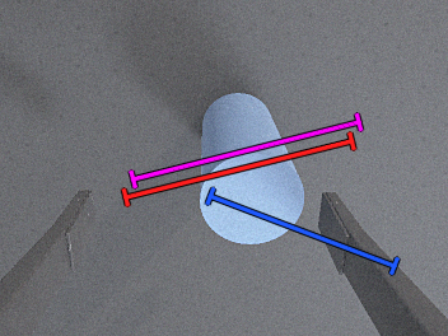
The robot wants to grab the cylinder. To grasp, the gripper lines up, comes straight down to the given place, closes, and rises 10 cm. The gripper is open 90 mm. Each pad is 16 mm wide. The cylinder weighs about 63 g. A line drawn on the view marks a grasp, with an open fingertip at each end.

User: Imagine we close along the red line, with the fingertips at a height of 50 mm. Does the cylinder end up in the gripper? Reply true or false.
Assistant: true
